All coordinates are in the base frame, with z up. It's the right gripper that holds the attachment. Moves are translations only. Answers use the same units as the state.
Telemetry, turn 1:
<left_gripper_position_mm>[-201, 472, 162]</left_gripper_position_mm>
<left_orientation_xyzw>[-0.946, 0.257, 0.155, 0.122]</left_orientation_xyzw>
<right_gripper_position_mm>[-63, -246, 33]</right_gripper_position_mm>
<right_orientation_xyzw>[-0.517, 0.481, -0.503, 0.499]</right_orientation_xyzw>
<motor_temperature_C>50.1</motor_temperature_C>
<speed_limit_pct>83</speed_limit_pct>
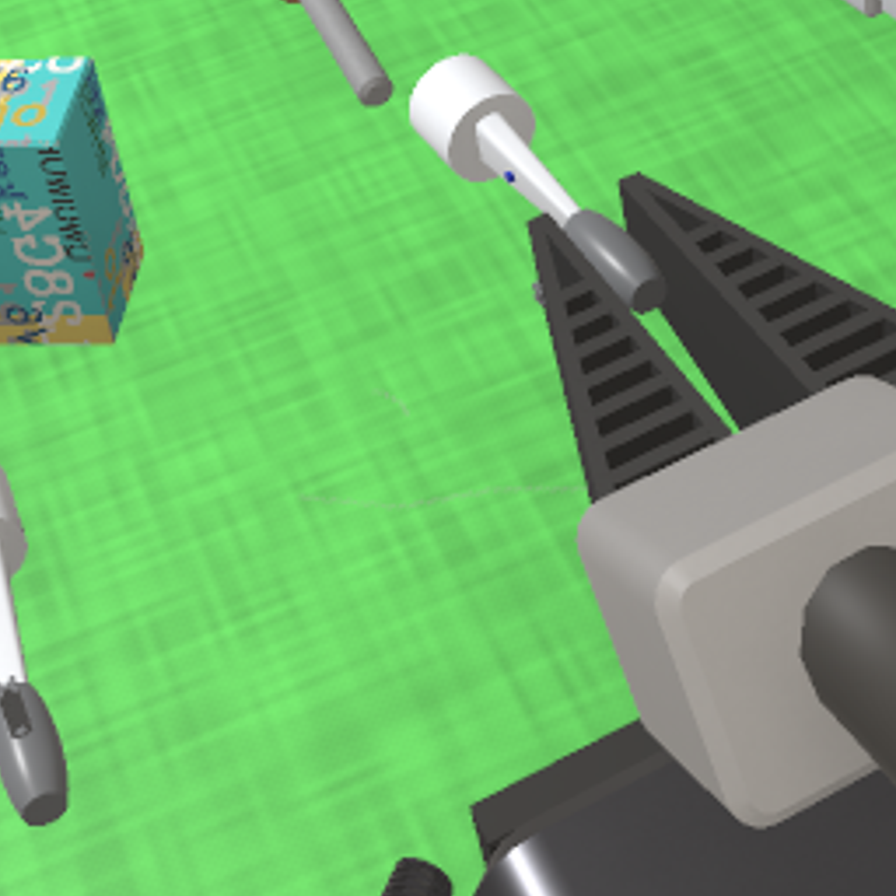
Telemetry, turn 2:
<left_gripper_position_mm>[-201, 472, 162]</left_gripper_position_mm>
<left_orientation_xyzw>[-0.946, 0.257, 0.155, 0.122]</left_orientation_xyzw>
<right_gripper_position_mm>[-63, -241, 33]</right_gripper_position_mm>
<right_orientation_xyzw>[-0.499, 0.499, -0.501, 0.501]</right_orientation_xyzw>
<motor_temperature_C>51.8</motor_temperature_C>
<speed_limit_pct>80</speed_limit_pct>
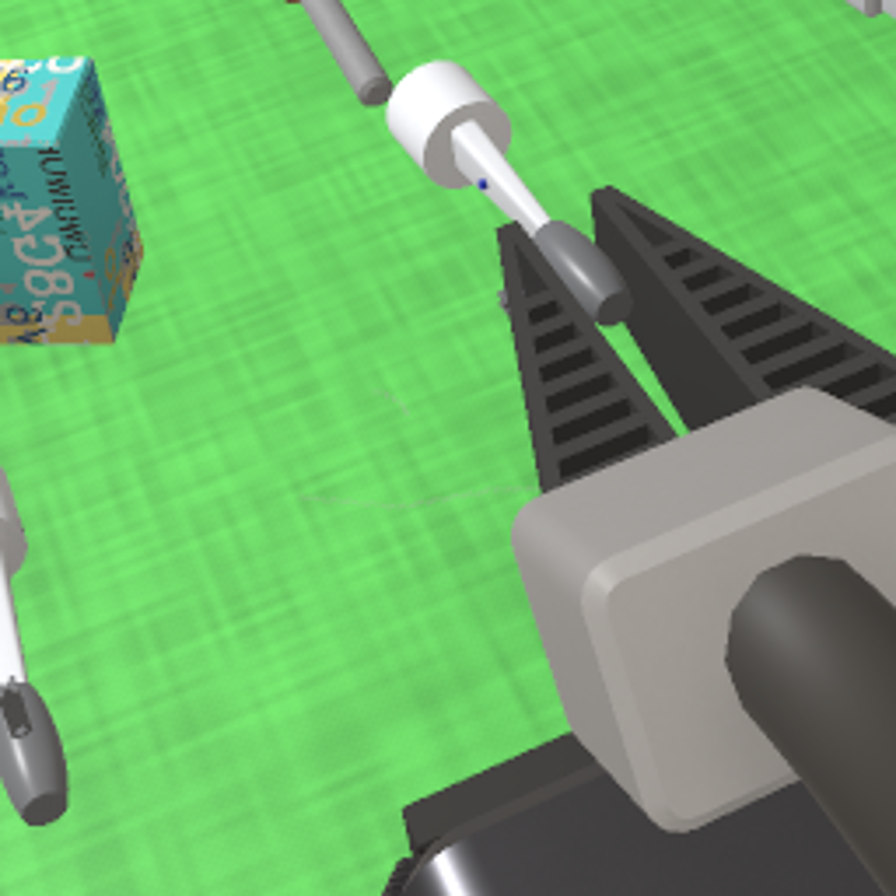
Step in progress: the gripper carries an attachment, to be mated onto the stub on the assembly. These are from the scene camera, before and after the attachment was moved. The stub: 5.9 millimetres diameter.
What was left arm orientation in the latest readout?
[-0.946, 0.257, 0.155, 0.122]
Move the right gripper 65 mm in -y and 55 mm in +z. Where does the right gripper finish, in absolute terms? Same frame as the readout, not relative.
[-63, -306, 88]
